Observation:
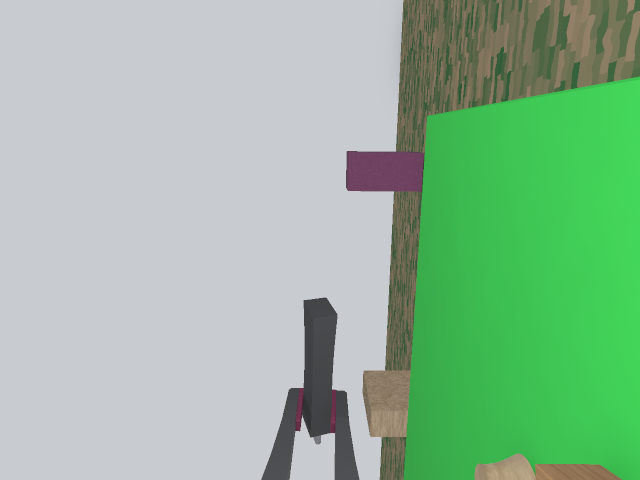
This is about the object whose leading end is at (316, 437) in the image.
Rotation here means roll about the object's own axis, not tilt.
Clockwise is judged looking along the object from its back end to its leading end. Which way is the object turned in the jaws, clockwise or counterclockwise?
Counterclockwise
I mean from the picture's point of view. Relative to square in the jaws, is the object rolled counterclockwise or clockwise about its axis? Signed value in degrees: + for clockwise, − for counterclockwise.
-20
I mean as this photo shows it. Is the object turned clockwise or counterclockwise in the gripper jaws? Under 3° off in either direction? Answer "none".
Counterclockwise
